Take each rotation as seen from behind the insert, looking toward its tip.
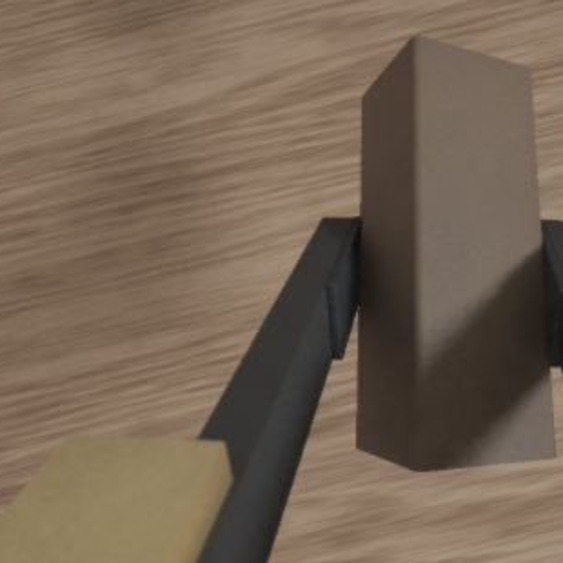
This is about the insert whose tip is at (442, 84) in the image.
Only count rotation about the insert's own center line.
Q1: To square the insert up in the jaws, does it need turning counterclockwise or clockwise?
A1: Counterclockwise
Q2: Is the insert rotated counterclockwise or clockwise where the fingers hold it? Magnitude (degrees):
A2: Clockwise, 30°
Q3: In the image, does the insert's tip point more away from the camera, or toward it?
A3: Away
